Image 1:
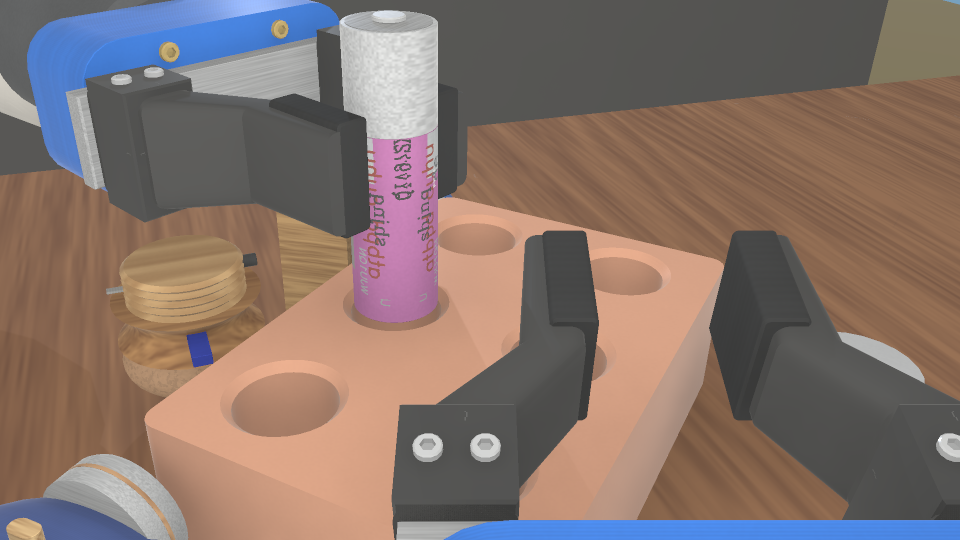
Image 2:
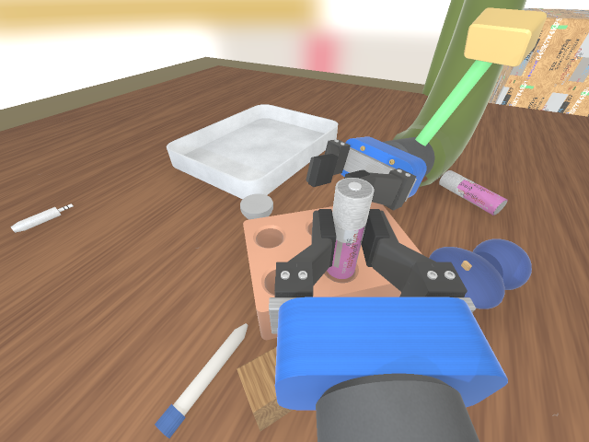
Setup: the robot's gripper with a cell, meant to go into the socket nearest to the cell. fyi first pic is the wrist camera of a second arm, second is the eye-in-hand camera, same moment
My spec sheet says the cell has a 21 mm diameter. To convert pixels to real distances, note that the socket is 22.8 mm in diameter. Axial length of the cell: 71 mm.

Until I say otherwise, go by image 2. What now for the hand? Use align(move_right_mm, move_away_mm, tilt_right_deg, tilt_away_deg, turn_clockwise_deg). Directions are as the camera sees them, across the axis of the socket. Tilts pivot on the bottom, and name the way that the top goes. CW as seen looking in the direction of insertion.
align(0.0, 0.0, 0, 0, 0)
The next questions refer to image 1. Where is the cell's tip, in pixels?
(396, 301)
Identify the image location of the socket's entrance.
(396, 302)
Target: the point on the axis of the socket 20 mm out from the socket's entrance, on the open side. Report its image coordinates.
(394, 231)
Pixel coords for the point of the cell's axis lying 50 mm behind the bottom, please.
(391, 110)
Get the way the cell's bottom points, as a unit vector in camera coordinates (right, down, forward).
[-0.02, 0.88, 0.48]
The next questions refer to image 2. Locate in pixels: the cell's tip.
(340, 267)
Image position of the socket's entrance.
(340, 267)
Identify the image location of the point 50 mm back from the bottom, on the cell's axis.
(349, 215)
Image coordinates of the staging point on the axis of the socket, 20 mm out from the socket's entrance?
(343, 249)
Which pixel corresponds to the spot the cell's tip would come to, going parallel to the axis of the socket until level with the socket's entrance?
(340, 267)
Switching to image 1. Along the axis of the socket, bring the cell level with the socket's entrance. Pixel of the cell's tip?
(396, 302)
